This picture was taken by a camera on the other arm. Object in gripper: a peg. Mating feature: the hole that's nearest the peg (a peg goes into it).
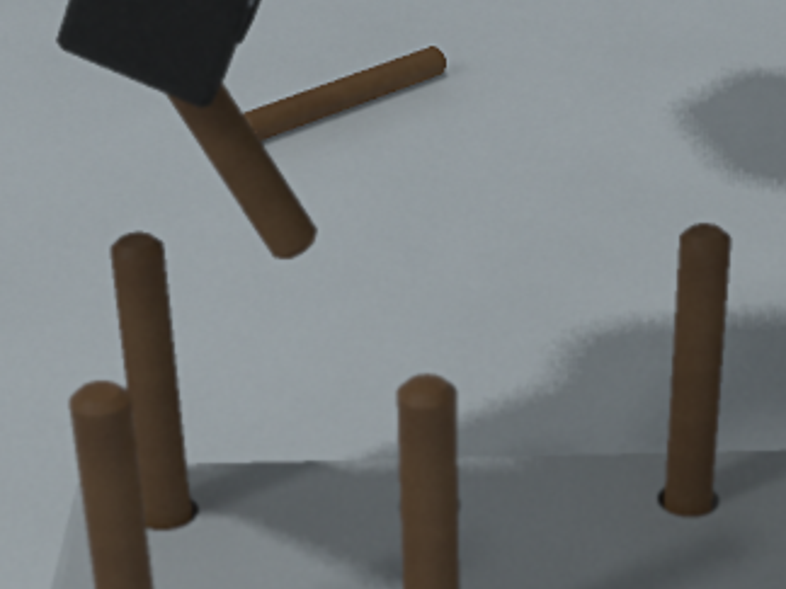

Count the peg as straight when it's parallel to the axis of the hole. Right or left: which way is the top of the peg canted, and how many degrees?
Left, 29 degrees
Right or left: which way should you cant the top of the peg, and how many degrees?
Right, 29 degrees
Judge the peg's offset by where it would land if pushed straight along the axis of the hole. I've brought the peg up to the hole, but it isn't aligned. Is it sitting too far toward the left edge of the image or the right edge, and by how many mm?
The left edge, 13.3 mm
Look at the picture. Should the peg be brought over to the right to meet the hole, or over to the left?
right
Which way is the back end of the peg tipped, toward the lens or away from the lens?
Away from the lens
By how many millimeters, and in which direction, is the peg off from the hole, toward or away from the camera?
3.0 mm away from the camera
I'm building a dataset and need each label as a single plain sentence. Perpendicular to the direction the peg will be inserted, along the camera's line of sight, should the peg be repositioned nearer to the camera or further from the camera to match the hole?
It should be repositioned nearer to the camera.
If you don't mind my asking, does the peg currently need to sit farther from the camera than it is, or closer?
closer
